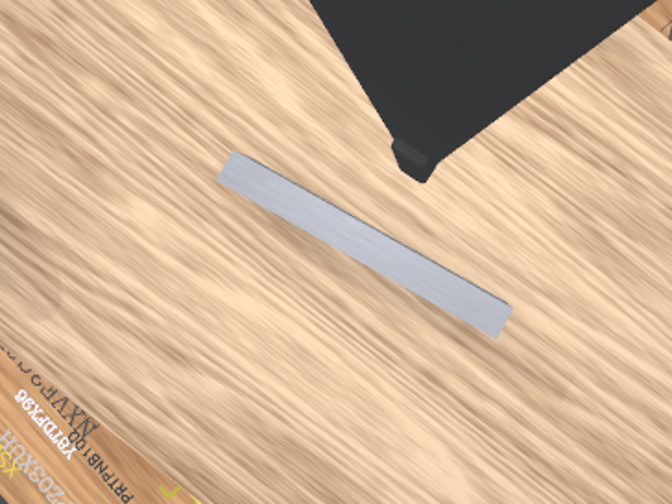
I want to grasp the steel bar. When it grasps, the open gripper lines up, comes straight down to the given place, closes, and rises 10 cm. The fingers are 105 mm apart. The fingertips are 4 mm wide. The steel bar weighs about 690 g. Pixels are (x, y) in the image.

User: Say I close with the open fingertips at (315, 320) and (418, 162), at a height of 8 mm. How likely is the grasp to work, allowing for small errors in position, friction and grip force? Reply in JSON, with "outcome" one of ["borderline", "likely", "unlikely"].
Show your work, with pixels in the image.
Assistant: Way in: clear.
The fingers overlap it by 21 mm from their tips.
Width at the pads: 17 mm
Once gripped, the pads press on it head-on.
Weight: about 690 g
Center of mass: (367, 243), 1 mm horizontally from the middle of where it's gripped
The pads can hold that.
Answer: {"outcome": "likely"}
